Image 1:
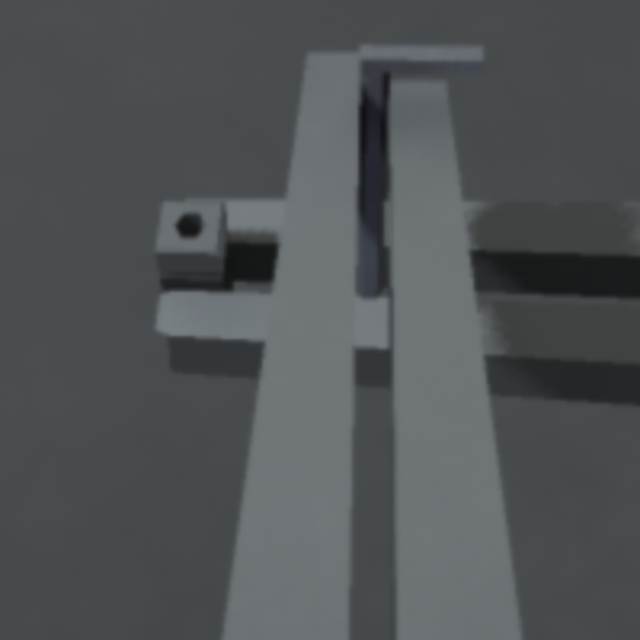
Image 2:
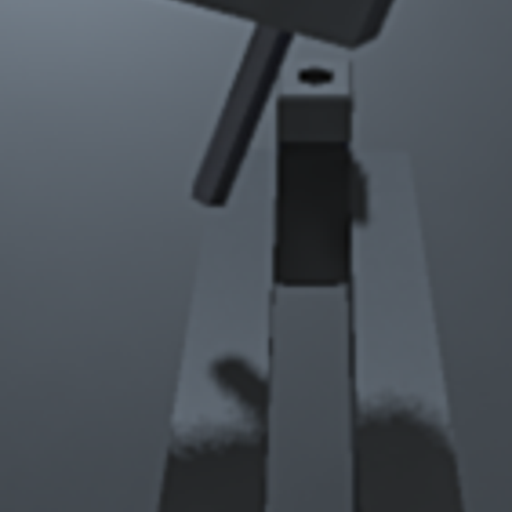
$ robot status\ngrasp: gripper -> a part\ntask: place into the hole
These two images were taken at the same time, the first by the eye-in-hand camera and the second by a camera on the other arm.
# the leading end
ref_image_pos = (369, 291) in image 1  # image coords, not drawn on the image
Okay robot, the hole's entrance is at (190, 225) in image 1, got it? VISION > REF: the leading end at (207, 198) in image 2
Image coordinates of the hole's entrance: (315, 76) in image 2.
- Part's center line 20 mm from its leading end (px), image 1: (372, 163)
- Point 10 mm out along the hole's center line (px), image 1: (184, 182)
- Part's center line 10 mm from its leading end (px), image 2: (246, 102)
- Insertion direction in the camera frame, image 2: [-0.06, 0.90, 0.43]
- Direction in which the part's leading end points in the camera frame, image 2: [-0.38, 0.85, 0.37]
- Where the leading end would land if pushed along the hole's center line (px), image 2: (207, 203)
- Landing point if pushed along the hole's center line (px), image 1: (369, 294)
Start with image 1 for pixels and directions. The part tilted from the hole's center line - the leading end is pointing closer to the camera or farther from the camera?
Closer
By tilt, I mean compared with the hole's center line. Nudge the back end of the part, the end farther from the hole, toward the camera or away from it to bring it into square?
Toward the camera
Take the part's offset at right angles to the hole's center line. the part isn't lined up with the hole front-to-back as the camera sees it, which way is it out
forward, toward the camera
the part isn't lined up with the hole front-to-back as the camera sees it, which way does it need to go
back, away from the camera
